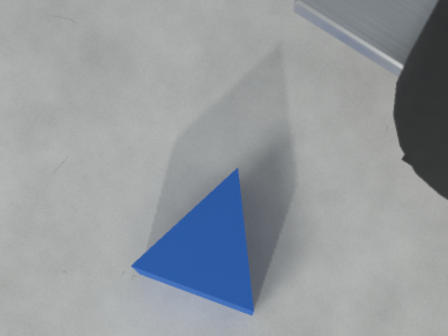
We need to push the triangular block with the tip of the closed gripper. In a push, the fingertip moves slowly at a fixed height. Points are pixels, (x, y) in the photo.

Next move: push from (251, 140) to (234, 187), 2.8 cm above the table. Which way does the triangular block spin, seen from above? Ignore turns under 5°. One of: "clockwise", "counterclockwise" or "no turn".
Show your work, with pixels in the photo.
In the photo, it goes mostly down.
The center of mass is at (208, 252).
The push's line passes through the center of mass.
Pushing down, through the center of mass, slides it with almost no turn.
Answer: no turn
